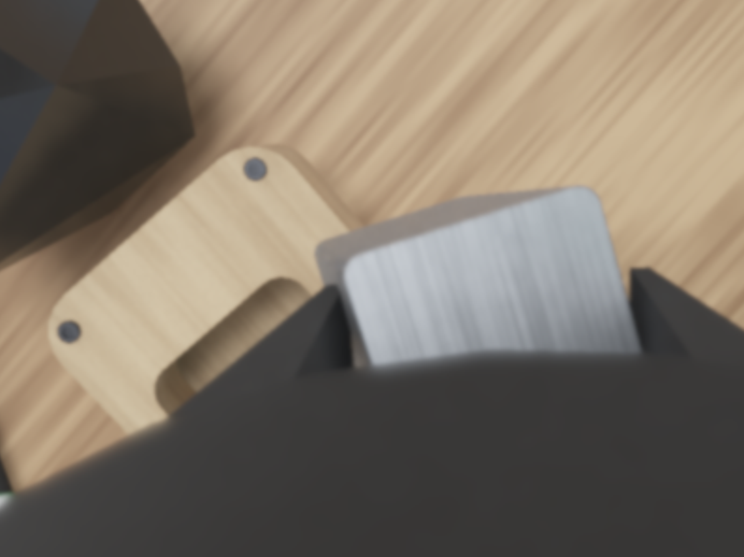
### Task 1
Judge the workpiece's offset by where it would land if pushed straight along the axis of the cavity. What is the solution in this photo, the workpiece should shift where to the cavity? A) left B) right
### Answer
A
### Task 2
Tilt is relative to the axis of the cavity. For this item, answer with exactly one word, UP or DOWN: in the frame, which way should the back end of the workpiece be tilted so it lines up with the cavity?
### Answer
DOWN
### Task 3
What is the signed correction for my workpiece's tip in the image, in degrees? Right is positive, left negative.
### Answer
6°
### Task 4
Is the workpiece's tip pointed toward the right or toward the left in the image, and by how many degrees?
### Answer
Toward the left, 6°
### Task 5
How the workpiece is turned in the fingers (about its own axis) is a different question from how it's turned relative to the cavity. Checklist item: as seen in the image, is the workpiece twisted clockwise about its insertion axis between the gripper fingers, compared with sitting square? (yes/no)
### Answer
No
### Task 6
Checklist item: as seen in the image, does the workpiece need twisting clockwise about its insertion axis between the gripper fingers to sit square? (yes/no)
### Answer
Yes
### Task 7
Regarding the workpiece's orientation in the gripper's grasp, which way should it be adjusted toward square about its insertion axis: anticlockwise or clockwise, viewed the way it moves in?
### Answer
Clockwise
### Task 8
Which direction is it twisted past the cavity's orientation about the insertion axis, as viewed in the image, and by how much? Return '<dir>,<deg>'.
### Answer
clockwise,23
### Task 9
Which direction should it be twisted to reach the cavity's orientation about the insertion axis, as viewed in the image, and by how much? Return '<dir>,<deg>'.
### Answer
counterclockwise,23
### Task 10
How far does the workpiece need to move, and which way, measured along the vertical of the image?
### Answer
20 mm toward the bottom
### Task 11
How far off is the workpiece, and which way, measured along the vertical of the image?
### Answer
20 mm toward the top
